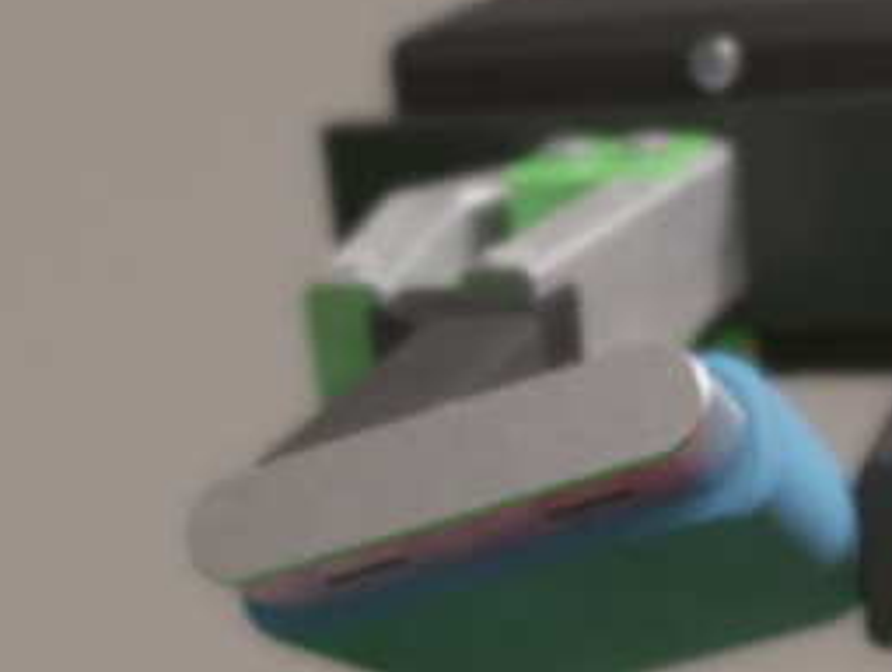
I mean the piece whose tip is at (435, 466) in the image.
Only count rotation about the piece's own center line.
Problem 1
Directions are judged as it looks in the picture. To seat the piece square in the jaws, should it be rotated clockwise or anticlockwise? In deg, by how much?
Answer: 16 deg clockwise

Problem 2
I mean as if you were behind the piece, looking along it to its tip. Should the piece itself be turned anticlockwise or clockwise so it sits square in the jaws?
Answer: anticlockwise
